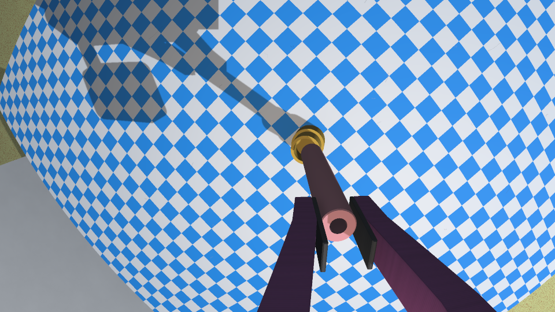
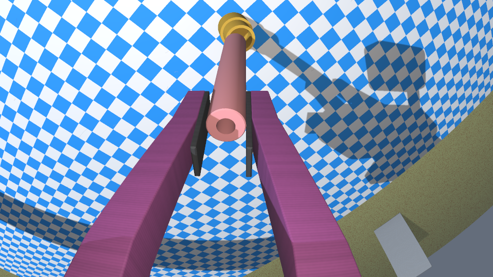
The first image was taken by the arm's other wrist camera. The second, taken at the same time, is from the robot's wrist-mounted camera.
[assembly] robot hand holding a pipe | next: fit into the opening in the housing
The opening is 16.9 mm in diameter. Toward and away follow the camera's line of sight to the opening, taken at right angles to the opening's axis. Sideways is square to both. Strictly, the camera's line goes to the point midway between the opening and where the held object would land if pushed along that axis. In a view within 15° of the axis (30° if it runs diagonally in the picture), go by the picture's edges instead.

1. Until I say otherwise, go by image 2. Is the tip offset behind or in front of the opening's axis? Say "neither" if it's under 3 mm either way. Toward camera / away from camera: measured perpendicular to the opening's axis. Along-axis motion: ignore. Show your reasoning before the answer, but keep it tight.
Image 2: tip at (235, 43), opening at (240, 39)
Image 1: tip at (311, 153), opening at (305, 150)
Let g be the gap along the axis, d the offset away from image 2's camera, and s the offset to the right in image 2
s ≈ -4.6 mm
In image 2 it looks 0.7 mm out along the axis: 0.35 g + 0.94 d + 0.03 s = 0.7
In image 1 it looks 0.5 mm out along the axis: 0.26 g - 0.65 d + 0.72 s = 0.5
Solving: g = 8.7 mm, d = -2.4 mm
Final answer: neither

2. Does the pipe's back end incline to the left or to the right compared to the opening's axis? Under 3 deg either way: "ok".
left

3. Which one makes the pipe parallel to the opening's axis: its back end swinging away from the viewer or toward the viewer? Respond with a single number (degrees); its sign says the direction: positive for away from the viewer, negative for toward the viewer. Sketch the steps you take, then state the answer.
Tip at (235, 43)
50 mm back along its center line: (231, 72)
If it were straight, that would be at (250, 73)
The difference has a component of 9.3 px toward the viewer
At about 1.75 px/mm, that's 9.3 / 1.75 = 5.3 mm
Its back end leans asin(5.3 / 50) = 6° that way, so its tip points away from the viewer
Final answer: 6

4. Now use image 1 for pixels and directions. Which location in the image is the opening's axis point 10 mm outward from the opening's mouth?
(303, 153)

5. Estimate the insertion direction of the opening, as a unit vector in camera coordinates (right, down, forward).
[0.19, -0.26, 0.95]

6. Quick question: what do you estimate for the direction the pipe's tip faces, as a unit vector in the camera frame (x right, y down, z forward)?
[0.00, -0.29, 0.96]

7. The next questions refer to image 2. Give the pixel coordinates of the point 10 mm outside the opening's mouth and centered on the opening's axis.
(243, 43)

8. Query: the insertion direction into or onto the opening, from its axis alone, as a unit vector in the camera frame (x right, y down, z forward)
[-0.19, -0.61, 0.77]

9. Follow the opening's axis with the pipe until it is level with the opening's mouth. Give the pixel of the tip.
(233, 39)

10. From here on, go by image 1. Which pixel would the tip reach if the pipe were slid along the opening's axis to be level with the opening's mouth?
(312, 150)

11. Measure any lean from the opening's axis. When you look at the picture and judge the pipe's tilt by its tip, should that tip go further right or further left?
The tip should go further right.

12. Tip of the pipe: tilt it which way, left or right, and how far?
11° to the right
